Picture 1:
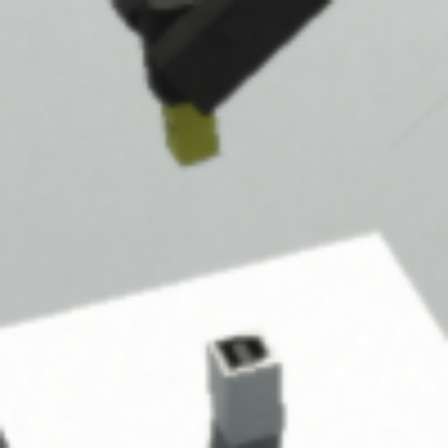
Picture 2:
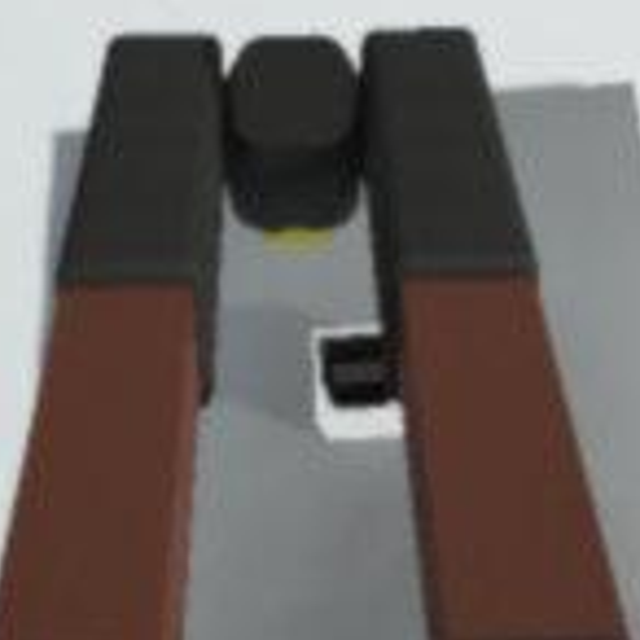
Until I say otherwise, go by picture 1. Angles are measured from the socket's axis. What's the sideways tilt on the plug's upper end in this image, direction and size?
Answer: Left, 3.2°

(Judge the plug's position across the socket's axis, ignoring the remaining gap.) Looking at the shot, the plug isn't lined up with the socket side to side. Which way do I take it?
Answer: Right

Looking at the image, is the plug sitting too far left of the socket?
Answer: Yes

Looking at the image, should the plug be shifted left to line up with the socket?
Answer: No

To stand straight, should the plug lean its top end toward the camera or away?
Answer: toward

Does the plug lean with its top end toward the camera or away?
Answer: away

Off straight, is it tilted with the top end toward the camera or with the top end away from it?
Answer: Top away

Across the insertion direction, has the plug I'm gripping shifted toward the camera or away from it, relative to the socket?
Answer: It has shifted toward the camera.

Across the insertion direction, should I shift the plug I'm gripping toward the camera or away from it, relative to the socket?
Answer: I should shift it away from the camera.
